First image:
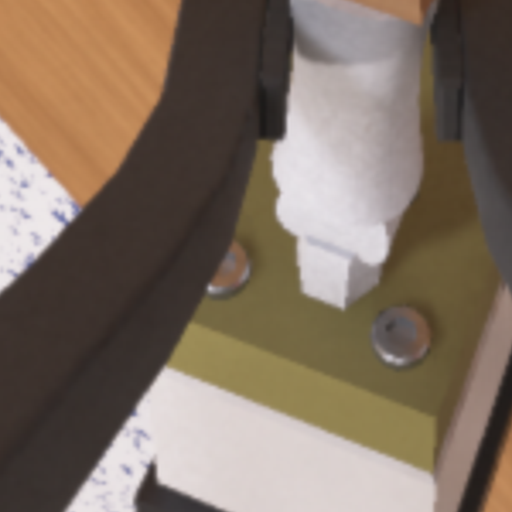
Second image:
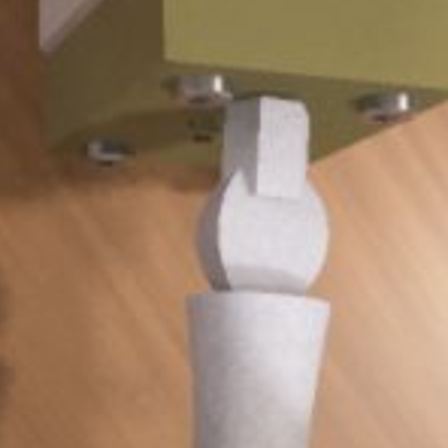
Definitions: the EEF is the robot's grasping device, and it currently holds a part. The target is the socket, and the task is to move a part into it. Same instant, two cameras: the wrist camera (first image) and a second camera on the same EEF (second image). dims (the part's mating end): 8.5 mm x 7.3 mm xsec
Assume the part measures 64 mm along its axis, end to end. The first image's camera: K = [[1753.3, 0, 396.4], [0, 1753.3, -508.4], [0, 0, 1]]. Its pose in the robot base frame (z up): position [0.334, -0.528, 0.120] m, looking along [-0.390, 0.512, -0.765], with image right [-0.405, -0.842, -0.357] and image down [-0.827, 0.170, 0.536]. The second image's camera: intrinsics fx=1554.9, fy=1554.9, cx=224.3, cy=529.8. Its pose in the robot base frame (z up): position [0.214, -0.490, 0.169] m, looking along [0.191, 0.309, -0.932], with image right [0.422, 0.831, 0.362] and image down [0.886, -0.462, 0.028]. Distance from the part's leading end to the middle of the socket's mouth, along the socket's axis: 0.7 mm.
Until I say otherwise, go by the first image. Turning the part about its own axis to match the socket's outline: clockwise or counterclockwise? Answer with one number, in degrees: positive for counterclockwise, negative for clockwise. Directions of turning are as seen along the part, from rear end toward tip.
-1

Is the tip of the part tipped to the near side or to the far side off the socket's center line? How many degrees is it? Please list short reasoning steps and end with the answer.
Tip at (337, 268)
30 mm back along its center line: (355, 82)
If it were straight, that would be at (337, 75)
The difference has a component of 6.4 px to the near side
At about 9.87 px/mm, that's 6.4 / 9.87 = 0.6 mm
Its rear end leans asin(0.6 / 30) = 1° that way, so its tip points to the far side
Answer: Far side, 1 deg

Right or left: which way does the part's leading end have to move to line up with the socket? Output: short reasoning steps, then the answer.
Tip at (337, 268), socket at (379, 182)
Gap along the axis ≈ 0.7 mm
Pushed straight in, it lands at (337, 273)
Its miss has a component of 40.4 px left
Scale that way ≈ 10.1 px/mm
Offset = 40.4 / 10.1 = 4.0 mm
Answer: Right

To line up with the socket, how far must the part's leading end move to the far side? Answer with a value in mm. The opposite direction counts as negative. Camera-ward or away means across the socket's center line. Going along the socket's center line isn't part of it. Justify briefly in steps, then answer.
The first image: tip at (337, 268), socket at (379, 182)
The second image: tip at (268, 108), socket at (225, 124)
Let g be the gap along the axis, d the offset away from the first image's camera, and s the offset to the right in the first image
s ≈ -4.0 mm
In the first image it looks -7.8 mm out along the axis: 0.55 g + 0.84 d + 0.02 s = -7.8
In the second image it looks -1.4 mm out along the axis: 0.97 g + 0.22 d = -1.4
Solving: g = 0.8 mm, d = -9.7 mm
Answer: 9.7

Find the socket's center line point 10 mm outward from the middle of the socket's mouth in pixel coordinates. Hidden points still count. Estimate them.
(380, 122)

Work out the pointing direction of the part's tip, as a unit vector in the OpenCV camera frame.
[-0.07, 0.80, 0.60]

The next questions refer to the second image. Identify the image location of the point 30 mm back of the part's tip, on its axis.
(251, 426)

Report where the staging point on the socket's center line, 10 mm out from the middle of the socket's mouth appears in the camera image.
(225, 224)

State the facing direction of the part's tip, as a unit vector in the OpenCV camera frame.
[0.05, -1.00, -0.01]

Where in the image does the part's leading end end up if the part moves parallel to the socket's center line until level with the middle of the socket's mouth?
(268, 100)
